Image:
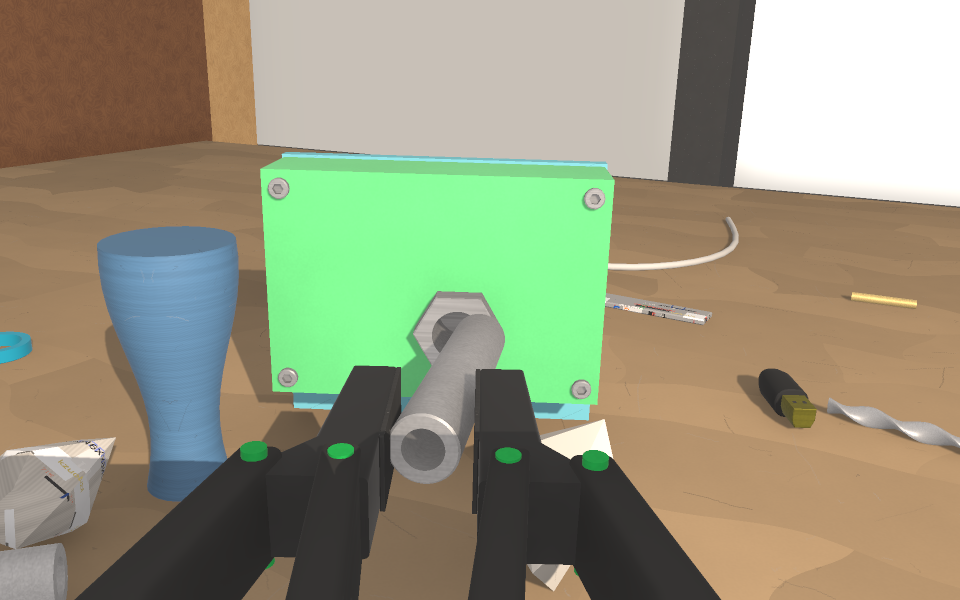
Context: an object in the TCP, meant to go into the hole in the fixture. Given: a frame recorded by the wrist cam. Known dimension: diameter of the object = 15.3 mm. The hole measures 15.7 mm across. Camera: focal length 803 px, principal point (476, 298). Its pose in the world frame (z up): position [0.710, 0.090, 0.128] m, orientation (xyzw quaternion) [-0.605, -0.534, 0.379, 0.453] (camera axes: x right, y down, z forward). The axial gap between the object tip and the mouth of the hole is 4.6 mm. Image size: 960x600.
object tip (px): (479, 338)
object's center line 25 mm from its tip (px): (466, 364)
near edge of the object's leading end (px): (483, 314)
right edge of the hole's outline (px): (482, 340)
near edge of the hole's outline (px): (461, 312)
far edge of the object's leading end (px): (475, 362)
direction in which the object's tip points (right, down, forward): [0.14, -0.23, 0.96]
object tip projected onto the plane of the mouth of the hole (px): (480, 333)
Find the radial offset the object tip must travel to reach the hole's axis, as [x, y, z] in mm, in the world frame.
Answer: [-1.3, -6.8, -1.2]
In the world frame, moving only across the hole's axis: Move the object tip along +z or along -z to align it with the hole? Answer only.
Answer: -z
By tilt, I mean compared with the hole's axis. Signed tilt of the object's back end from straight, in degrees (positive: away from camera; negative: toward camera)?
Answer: -3°
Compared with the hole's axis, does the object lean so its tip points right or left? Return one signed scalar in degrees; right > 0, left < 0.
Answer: 6
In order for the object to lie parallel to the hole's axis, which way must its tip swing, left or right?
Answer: left
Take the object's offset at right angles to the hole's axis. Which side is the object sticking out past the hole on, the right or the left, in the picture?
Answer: right
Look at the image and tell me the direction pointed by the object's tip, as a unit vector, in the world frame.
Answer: [-0.96, 0.28, -0.07]
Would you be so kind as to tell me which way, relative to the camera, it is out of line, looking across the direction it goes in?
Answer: Toward the camera
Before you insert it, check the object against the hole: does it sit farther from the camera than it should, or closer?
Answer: Closer
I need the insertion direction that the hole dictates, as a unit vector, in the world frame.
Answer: [-0.98, 0.18, 0.00]
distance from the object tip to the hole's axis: 7.0 mm
